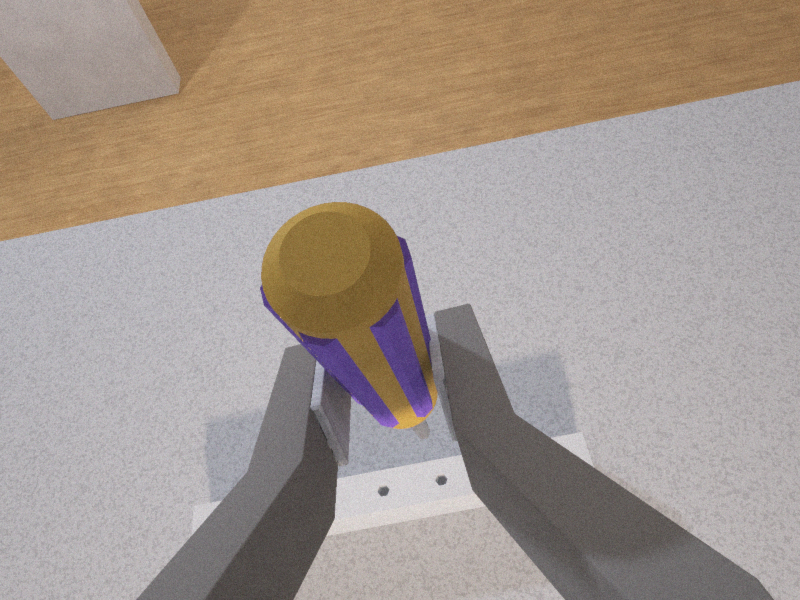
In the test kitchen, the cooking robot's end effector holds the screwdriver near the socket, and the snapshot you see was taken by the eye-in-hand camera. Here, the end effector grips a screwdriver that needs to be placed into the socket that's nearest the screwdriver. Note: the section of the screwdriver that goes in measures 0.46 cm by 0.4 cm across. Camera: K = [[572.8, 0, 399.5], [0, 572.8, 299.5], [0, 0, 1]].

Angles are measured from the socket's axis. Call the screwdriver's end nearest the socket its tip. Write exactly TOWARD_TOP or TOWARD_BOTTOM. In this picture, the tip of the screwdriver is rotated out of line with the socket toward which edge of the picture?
TOWARD_TOP
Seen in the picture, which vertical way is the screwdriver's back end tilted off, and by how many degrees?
Down, 10°
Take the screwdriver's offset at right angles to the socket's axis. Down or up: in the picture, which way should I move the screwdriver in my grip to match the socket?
up
